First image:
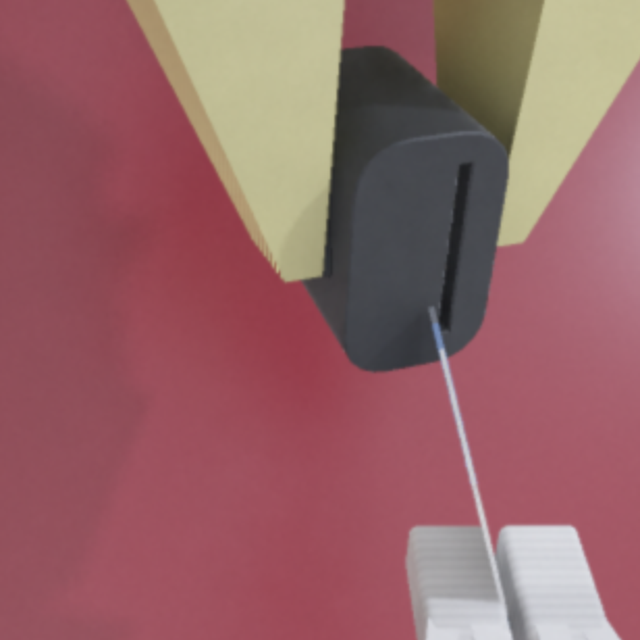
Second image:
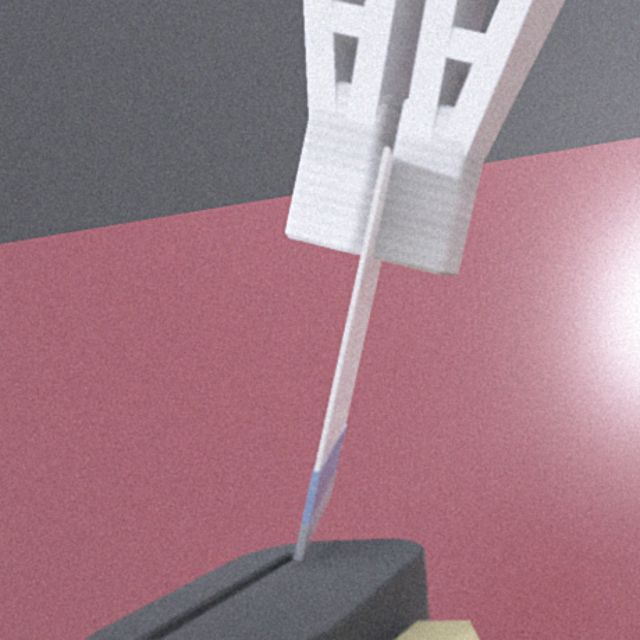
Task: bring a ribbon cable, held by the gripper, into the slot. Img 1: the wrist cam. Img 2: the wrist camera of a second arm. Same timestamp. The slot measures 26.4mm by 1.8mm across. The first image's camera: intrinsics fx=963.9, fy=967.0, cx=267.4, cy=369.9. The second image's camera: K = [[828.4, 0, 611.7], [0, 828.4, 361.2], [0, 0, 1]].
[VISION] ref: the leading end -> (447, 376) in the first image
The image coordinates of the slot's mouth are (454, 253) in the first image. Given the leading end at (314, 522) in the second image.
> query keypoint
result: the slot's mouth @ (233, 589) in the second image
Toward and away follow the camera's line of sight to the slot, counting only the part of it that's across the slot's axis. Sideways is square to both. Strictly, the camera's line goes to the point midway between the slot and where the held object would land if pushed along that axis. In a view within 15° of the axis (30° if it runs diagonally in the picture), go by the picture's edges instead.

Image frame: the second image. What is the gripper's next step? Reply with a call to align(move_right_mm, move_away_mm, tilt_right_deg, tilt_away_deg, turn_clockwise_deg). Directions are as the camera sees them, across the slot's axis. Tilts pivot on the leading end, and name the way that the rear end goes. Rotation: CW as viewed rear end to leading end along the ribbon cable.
align(-8.7, -18.0, -15, 9, 17)
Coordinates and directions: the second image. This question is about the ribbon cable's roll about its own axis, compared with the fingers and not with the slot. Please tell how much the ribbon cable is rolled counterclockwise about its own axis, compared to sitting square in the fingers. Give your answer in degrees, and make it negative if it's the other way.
17
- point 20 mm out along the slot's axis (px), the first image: (526, 336)
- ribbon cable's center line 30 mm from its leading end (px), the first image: (484, 525)
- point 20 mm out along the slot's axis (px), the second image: (218, 387)
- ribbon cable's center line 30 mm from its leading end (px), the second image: (366, 284)
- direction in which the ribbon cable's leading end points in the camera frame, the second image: [-0.24, 0.97, 0.08]
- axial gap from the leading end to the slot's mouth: 1.9 mm
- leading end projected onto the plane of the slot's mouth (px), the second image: (316, 537)
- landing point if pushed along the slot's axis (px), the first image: (442, 368)
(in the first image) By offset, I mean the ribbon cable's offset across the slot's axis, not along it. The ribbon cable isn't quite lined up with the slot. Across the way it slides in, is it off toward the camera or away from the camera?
away
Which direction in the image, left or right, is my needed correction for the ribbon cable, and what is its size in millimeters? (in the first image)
Right, 11.3 mm
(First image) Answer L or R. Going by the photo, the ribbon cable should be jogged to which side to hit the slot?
R
